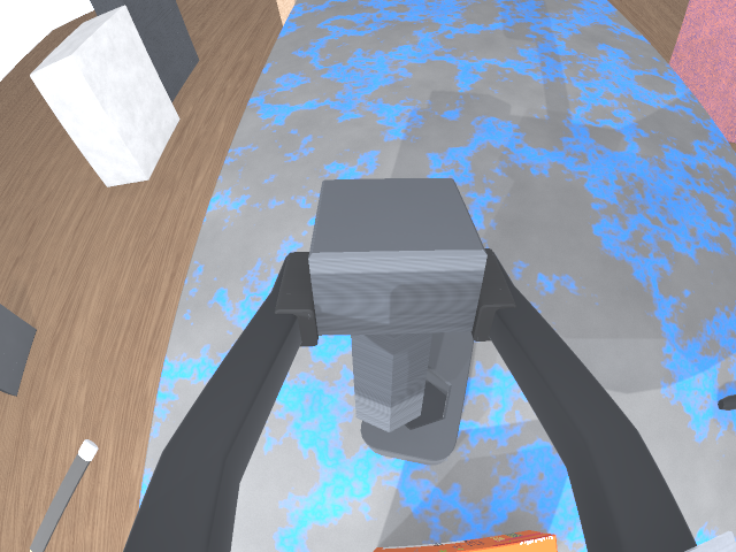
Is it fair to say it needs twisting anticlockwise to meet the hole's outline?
No
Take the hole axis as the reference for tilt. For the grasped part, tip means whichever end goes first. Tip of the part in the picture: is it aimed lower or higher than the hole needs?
lower
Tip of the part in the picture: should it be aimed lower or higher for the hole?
higher
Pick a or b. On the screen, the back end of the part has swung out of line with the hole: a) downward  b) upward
b
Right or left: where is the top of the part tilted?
right
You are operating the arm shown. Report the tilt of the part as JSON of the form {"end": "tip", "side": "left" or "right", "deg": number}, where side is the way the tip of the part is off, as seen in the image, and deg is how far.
{"end": "tip", "side": "left", "deg": 5}
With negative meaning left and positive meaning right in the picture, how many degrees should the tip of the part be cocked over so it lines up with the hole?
5°
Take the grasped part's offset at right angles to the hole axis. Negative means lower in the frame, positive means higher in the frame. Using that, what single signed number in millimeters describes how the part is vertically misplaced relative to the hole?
-7 mm
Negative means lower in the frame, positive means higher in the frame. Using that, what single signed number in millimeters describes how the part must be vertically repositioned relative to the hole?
+7 mm
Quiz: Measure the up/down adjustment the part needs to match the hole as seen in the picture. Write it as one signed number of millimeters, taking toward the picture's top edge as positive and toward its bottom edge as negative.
+7 mm
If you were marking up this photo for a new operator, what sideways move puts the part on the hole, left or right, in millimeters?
Right, 14 mm
